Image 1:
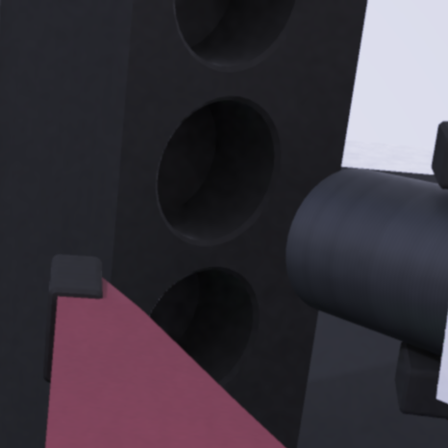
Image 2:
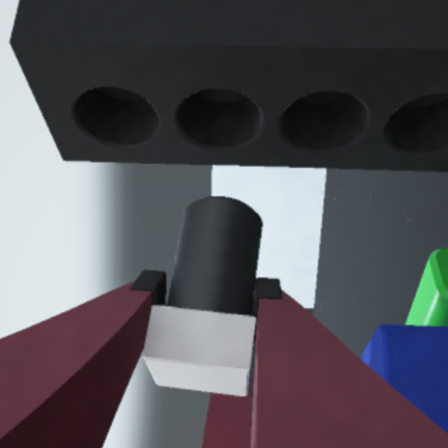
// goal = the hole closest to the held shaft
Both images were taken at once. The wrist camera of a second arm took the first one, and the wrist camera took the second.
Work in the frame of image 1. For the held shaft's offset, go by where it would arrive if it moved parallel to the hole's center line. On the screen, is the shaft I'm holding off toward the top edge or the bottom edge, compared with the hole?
bottom
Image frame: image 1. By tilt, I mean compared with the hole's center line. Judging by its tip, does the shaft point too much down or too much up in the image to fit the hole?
down
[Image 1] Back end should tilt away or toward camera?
away
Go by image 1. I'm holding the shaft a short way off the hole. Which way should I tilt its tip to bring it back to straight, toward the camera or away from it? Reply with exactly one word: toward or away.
toward
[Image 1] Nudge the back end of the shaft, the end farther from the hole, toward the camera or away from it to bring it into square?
Away from it
